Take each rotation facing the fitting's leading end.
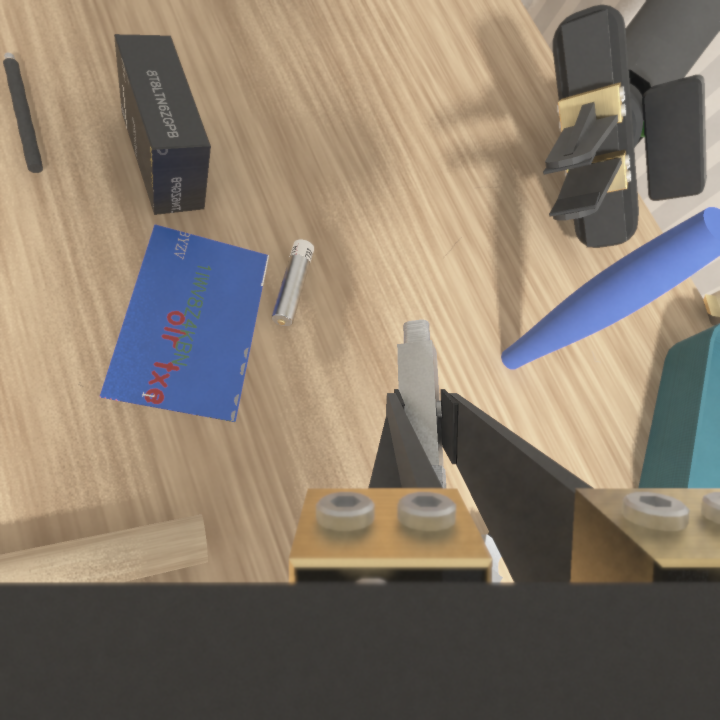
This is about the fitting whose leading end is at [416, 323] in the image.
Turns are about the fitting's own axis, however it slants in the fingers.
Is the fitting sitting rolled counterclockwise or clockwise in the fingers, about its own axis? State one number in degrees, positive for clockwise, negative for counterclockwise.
17

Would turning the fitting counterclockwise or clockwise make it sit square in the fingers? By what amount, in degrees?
counterclockwise, 17°
